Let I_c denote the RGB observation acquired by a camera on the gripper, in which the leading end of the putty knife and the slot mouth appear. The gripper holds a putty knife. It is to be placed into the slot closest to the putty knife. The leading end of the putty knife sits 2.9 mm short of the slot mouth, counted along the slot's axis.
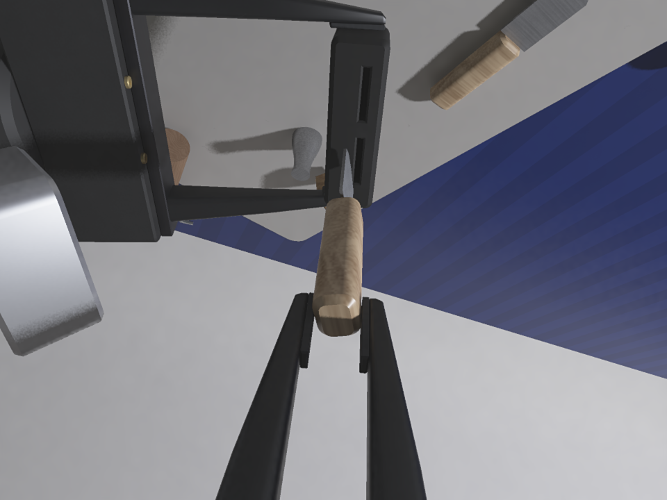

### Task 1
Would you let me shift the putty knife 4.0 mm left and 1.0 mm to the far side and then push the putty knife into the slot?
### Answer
Not yet. That move goes the wrong way. Twist the putty knife 12 degrees clockwise, as seen from its rear end. Shift the putty knife 4.0 mm right and 1.0 mm to the far side. Then slide it straight in.

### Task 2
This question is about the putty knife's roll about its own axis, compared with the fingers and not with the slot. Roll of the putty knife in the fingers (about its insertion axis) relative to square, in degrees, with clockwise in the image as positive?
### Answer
-12°

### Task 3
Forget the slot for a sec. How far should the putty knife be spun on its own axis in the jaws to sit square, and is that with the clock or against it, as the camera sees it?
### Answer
12 degrees with the clock

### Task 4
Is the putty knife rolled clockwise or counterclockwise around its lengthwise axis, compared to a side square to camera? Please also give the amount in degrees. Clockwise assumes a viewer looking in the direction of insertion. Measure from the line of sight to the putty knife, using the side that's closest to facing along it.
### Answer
Counterclockwise, 13 degrees
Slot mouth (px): (358,162)
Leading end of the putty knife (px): (349,161)
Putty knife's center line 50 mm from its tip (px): (344,223)
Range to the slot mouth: 21.5 cm
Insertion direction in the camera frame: [0.09, -0.59, 0.80]
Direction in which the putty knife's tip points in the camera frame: [0.06, -0.60, 0.80]
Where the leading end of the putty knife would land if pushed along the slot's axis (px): (349,159)
